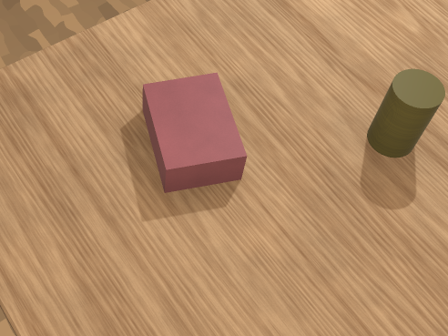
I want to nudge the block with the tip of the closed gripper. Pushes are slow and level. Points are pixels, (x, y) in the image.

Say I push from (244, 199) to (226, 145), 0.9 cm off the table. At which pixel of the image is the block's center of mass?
(191, 131)

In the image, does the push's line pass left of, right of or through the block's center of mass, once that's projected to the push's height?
Right of it

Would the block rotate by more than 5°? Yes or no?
Yes
